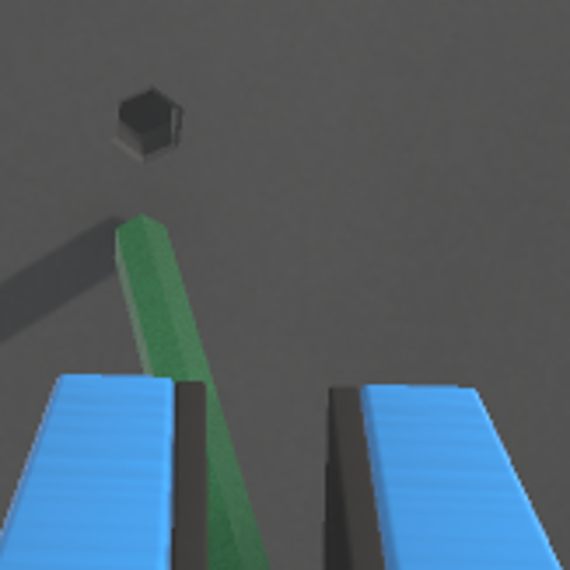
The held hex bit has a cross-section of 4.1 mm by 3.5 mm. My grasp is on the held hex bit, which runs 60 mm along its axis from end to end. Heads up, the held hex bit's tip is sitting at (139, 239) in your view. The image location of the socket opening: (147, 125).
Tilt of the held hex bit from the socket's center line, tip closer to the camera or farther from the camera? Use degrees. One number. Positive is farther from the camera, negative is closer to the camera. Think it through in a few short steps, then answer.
If it were straight, the held hex bit would be seen about 21° from end-on
It's seen about 29° from end-on
Its tail end leans 29 - 21 = 8° farther from the camera, so its tip points closer to the camera
Answer: -8
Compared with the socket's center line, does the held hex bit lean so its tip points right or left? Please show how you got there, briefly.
Tip at (139, 239)
30 mm back along its center line: (213, 504)
If it were straight, that would be at (156, 449)
The difference has a component of 52.4 px right
At about 17.72 px/mm, that's 52.4 / 17.72 = 3.0 mm
Its tail end leans asin(3.0 / 30) = 6° that way, so its tip points left
Answer: Left
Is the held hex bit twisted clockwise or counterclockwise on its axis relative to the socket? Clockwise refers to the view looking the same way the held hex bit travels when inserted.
Counterclockwise
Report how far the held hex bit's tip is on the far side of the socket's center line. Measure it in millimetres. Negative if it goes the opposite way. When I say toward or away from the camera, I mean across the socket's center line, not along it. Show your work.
Tip at (139, 239), socket at (147, 125)
Gap along the axis ≈ 1.4 mm
Pushed straight in, it lands at (138, 232)
Its miss has a component of 105.5 px farther from the camera
Scale that way ≈ 14.27 px/mm
Offset = 105.5 / 14.27 = 7.4 mm
Answer: 7.4
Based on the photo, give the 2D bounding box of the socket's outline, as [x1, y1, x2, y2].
[116, 93, 177, 156]
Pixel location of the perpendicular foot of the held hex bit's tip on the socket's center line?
(147, 132)
